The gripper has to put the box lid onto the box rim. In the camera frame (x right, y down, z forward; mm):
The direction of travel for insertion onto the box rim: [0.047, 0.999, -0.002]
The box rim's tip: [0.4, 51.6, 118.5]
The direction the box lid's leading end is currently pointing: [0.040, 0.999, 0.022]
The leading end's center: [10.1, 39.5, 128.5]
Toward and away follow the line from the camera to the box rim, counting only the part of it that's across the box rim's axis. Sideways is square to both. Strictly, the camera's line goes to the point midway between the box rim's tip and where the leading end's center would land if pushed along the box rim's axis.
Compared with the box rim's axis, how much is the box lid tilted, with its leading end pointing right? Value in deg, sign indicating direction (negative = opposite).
0
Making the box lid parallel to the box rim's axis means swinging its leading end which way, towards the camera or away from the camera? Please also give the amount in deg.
Towards, 1°
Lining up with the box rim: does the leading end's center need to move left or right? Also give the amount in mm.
Left, 10.0 mm
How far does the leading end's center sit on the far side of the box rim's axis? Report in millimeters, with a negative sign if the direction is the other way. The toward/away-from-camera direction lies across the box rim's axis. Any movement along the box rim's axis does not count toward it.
10.3
